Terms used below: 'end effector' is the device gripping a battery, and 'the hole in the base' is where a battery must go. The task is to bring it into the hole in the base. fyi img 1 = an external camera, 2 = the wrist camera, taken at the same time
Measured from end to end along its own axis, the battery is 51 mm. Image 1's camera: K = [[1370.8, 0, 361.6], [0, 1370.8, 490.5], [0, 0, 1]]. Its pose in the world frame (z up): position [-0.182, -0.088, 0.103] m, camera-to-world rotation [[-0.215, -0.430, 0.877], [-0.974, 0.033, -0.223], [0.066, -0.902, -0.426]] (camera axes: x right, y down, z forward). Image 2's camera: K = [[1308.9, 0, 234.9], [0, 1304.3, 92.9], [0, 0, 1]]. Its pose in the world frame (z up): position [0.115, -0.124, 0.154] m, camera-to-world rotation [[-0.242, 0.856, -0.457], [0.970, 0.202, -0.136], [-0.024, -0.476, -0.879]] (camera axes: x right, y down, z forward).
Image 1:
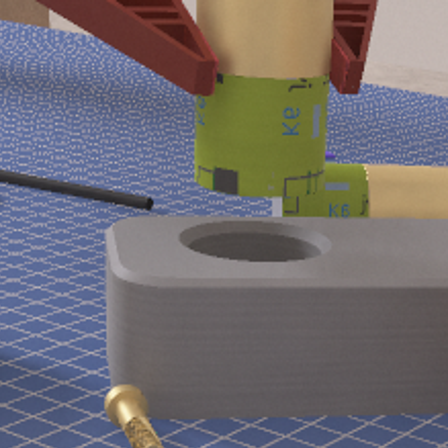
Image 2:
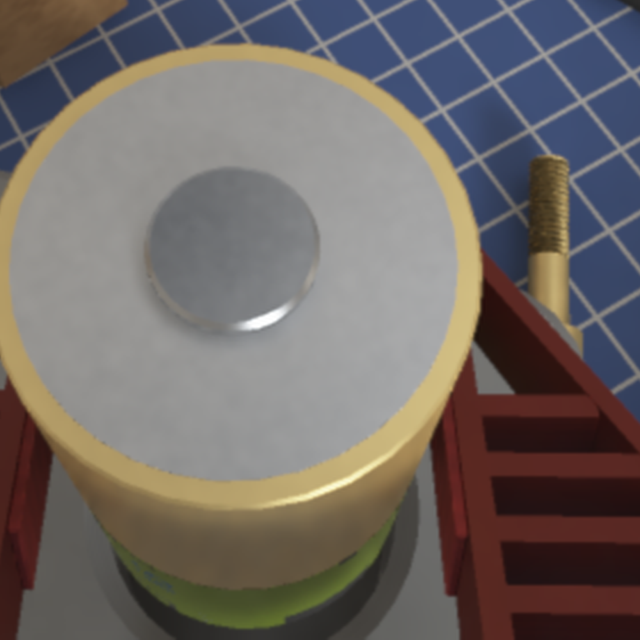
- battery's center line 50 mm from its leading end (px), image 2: x=232, y=253
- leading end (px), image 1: x=259, y=183
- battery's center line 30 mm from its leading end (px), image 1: x=264, y=27
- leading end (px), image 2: x=247, y=467
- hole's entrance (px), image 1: x=255, y=240
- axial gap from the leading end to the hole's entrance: 11.8 mm
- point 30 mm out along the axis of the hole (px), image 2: x=245, y=419
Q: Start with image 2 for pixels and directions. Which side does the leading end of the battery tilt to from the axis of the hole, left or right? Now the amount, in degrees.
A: 0°
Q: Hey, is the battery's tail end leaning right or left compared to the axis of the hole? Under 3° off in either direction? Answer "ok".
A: ok
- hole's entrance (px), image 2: x=250, y=501
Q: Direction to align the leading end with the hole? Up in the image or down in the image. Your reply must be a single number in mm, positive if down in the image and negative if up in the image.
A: 0.5
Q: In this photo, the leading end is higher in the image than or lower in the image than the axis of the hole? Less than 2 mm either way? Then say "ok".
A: ok
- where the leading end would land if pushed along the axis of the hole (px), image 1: x=257, y=241
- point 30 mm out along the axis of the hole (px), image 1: x=260, y=90
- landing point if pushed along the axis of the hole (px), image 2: x=249, y=495
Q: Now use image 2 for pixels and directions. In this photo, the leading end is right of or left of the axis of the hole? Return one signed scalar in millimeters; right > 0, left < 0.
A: -0.1
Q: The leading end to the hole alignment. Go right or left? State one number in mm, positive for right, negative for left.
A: 0.1
